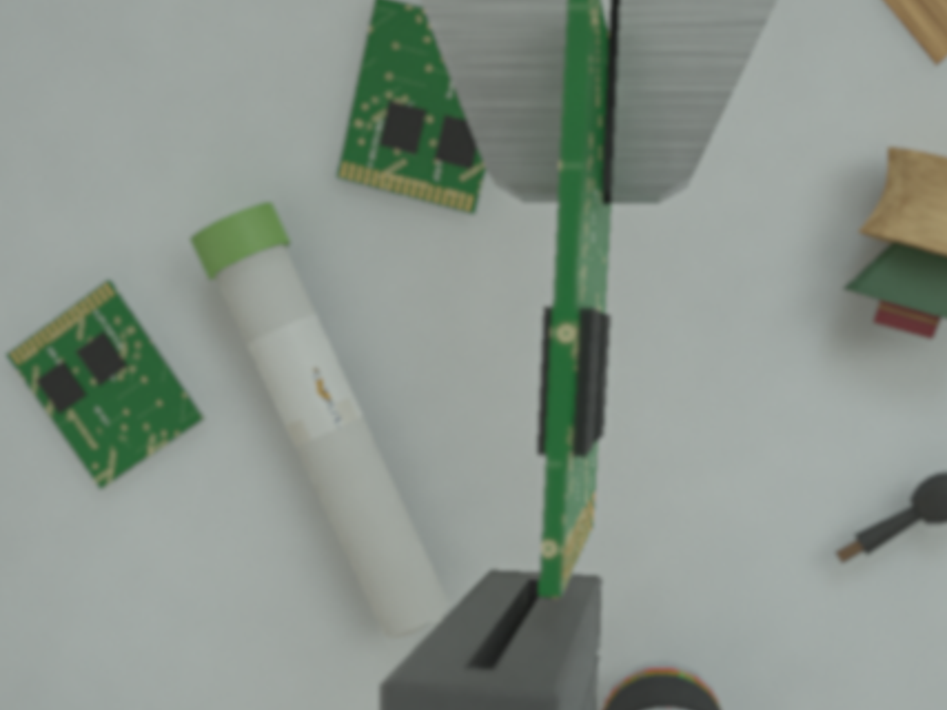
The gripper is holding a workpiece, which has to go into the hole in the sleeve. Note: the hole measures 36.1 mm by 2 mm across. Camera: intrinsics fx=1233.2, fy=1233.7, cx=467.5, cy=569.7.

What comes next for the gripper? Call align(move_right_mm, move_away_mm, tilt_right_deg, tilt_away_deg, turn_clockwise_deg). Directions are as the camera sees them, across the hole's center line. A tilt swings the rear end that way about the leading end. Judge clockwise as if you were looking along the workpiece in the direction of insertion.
align(-4.5, -8.0, -1, 1, 0)
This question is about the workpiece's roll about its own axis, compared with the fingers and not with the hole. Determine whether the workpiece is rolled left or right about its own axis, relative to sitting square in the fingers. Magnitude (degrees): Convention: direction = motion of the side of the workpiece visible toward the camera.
left, 3°
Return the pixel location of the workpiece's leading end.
(570, 557)
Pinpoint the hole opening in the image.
(514, 616)
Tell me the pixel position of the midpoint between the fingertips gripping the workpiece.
(589, 199)
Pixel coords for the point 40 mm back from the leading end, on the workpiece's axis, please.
(596, 66)
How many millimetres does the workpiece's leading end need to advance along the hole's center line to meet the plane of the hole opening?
4 mm
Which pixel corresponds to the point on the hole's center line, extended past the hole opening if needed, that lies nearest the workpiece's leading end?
(515, 570)
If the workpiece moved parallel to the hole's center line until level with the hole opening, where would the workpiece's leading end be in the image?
(569, 600)
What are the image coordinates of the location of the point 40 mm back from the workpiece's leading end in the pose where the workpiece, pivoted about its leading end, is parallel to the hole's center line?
(590, 68)
